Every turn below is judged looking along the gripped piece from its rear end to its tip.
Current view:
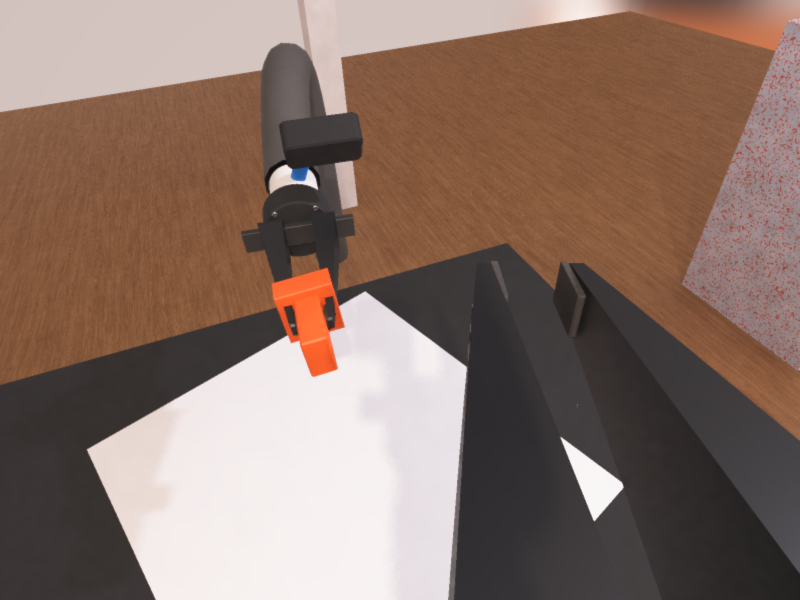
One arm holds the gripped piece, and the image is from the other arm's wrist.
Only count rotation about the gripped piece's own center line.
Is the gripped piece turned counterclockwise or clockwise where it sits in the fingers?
Clockwise

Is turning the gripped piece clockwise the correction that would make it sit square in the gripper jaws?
No
